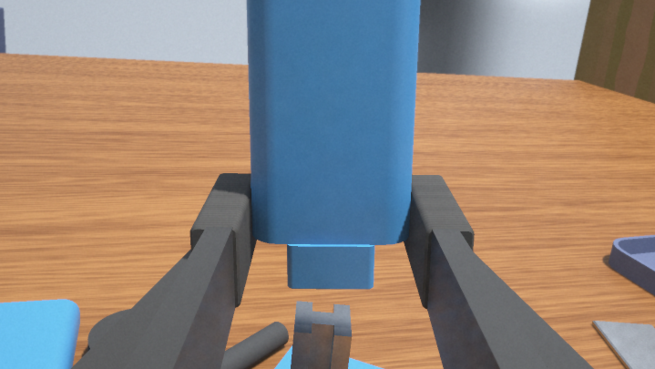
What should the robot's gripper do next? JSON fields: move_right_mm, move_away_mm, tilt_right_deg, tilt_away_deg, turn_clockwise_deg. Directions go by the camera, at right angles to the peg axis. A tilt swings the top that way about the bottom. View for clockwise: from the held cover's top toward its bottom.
{"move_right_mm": -0.4, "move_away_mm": -4.6, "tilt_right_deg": 5, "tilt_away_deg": -1, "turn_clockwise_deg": 0}

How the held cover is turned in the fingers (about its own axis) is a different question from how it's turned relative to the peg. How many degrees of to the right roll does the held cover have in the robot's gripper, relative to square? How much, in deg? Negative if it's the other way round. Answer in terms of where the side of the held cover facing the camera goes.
0

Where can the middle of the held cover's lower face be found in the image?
[330, 269]

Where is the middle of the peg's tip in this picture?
[323, 318]

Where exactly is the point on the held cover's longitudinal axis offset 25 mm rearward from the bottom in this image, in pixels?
[331, 165]

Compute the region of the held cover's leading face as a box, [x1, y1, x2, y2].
[286, 251, 374, 290]

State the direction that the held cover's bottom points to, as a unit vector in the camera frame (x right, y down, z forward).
[-0.01, 0.96, 0.27]

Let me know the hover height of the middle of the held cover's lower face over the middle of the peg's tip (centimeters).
0.99

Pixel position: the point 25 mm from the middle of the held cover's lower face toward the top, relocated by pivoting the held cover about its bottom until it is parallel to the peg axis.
[341, 166]

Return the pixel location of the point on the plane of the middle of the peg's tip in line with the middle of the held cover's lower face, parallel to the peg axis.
[326, 307]

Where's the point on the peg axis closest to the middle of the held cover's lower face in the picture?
[327, 279]

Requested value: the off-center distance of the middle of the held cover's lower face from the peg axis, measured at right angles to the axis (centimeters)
0.47
